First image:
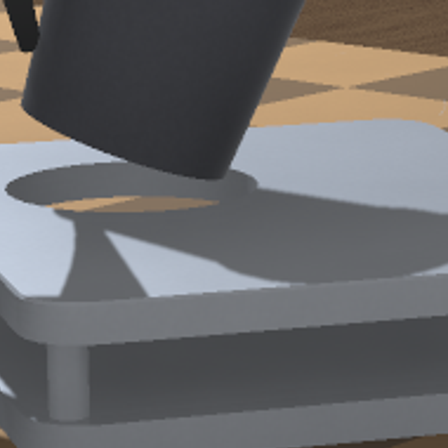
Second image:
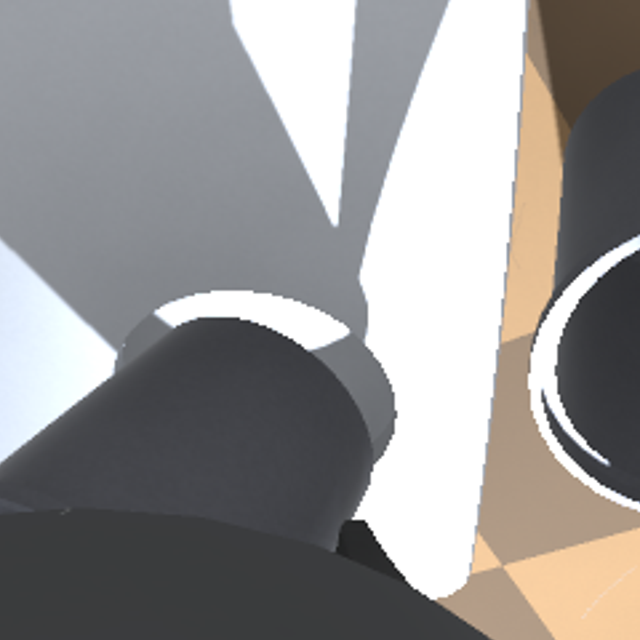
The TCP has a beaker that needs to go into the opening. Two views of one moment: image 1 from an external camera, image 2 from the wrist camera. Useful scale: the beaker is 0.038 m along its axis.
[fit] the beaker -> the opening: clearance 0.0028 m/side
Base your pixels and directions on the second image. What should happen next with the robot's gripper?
Tilt the beaker's tail end 20° right, pivoting on its leading end. Shift the beaker 4.1 mm away from the camera. Then slide it straight in.

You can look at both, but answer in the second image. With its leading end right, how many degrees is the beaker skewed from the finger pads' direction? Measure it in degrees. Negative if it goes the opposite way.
32
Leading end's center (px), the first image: x=123, y=139
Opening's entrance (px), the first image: x=131, y=185
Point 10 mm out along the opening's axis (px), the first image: x=129, y=114
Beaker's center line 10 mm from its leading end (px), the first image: x=146, y=70
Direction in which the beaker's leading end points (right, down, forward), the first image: [-0.33, 0.89, 0.32]
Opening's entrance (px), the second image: x=252, y=404
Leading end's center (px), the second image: x=256, y=426
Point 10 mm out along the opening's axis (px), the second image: x=238, y=463
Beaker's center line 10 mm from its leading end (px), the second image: x=212, y=478
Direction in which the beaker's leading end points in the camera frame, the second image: [0.53, -0.64, 0.55]
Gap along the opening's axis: 7.3 mm
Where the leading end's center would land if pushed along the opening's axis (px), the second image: x=266, y=383
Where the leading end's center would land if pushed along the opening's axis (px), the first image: x=125, y=191
